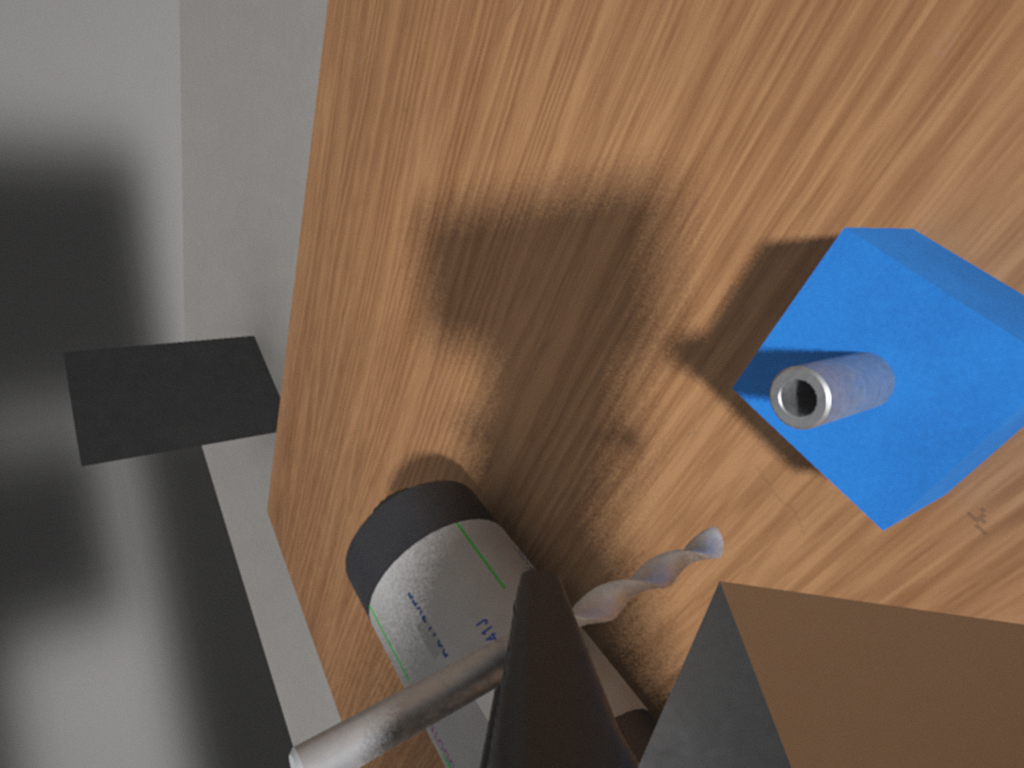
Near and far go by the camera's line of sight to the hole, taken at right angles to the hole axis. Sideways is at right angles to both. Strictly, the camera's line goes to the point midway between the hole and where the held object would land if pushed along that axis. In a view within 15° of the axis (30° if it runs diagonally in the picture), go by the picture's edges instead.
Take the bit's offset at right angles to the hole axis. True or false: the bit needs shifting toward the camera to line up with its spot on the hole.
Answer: True
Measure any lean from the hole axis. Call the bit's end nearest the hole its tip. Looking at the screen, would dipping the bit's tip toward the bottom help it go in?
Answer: Yes
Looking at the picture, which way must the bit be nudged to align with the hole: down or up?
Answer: Up
